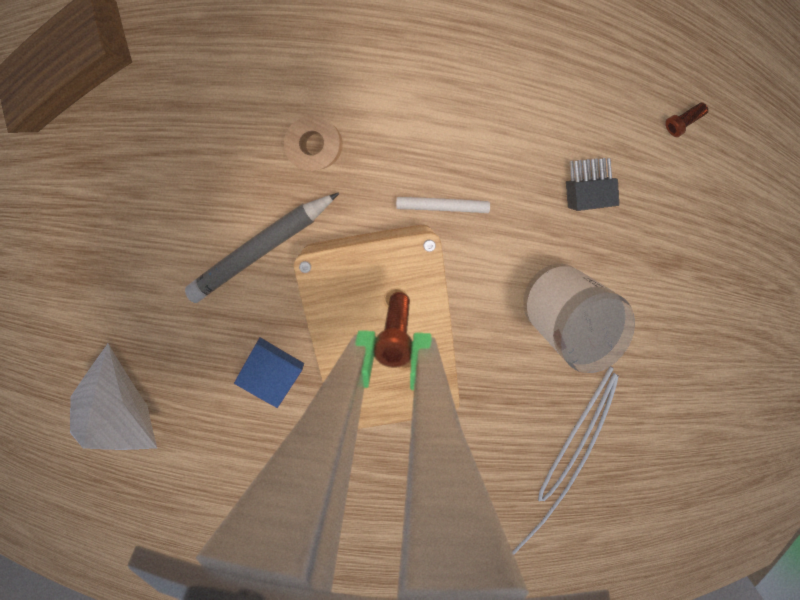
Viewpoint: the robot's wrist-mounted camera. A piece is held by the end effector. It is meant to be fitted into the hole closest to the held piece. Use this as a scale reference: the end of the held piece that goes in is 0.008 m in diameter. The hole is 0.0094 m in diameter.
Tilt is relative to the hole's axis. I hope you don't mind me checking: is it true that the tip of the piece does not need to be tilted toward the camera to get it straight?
Yes

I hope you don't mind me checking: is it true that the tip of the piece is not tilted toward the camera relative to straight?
No

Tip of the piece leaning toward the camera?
Yes

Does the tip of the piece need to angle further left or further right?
Further left

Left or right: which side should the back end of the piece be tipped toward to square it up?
Right

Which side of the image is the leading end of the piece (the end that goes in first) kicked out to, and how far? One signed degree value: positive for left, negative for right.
-10°

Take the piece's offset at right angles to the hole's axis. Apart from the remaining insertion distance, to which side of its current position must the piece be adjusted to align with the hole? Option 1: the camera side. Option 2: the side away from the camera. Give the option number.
2

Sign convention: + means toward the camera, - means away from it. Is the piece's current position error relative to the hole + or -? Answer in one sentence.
The error is +.

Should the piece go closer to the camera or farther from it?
Farther
